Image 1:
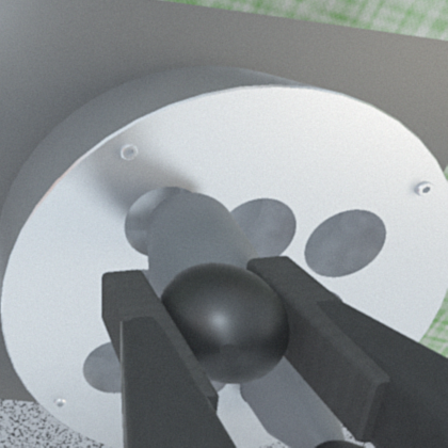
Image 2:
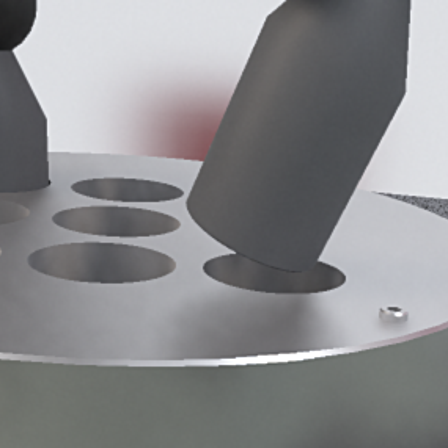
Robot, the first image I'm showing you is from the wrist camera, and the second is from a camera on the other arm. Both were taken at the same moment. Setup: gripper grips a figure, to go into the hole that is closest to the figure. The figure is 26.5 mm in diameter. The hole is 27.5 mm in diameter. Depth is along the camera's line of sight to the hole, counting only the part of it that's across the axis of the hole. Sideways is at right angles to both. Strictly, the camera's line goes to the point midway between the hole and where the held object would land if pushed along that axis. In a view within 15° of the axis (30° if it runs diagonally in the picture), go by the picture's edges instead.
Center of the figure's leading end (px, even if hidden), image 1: (189, 231)
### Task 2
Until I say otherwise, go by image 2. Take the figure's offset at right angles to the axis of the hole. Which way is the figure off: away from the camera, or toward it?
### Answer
toward
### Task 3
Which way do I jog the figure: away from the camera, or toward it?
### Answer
away
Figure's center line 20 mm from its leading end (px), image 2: (298, 135)
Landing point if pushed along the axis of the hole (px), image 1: (180, 220)
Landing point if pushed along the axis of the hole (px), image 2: (248, 272)
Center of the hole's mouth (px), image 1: (164, 223)
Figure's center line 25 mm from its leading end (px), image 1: (199, 259)
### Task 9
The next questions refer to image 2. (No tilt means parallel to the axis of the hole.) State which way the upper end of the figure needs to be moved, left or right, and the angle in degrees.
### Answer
Left, 21 degrees
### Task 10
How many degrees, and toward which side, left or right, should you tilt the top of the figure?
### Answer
21 degrees, left
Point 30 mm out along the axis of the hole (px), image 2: (287, 106)
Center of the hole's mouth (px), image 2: (274, 271)
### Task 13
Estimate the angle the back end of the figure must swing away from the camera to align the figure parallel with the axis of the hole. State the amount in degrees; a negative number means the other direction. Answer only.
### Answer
5
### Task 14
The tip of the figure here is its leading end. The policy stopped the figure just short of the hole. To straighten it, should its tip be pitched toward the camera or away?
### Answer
Its tip should be pitched toward the camera.
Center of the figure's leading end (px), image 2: (250, 234)
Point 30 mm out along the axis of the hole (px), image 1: (206, 272)
